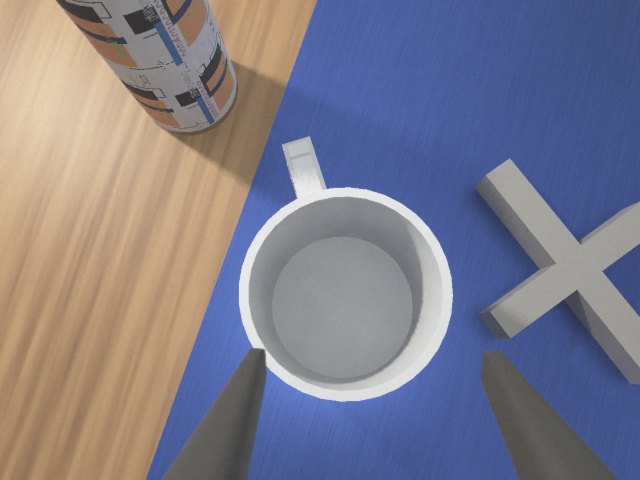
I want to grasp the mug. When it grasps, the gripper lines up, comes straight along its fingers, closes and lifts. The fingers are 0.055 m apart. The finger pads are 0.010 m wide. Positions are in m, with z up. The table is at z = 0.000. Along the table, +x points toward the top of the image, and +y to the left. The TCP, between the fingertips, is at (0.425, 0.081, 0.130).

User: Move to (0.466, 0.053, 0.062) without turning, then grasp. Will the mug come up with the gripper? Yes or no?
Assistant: Yes

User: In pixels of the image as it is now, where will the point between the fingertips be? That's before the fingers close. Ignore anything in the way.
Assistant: (430, 252)
